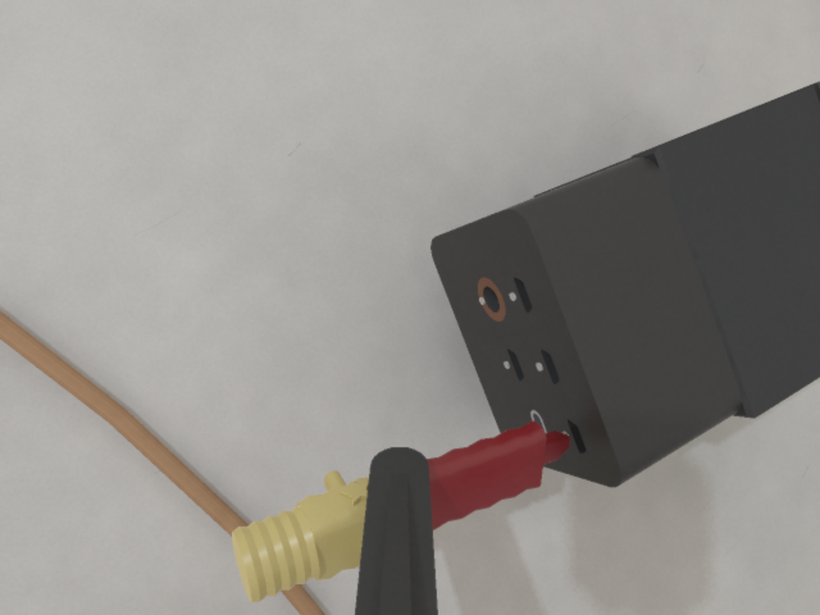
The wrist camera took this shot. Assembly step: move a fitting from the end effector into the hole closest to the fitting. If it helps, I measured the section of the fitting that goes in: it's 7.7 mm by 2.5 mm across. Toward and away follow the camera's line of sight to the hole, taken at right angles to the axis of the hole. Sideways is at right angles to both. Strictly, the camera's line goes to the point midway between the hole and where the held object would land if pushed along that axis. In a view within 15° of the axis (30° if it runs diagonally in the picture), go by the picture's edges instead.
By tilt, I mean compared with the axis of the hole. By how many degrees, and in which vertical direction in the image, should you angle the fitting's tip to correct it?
7.1° up
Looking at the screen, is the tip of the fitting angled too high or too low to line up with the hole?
Too low
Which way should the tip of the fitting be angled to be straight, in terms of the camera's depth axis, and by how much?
Toward the camera, 6.2°
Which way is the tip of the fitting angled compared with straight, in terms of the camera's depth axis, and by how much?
Away from the camera, 6.2°
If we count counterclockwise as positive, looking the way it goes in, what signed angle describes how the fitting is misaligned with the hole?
-29.6°
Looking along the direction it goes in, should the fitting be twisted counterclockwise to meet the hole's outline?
Yes.
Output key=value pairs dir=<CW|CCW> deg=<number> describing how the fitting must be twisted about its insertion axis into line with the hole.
dir=CCW deg=29.6
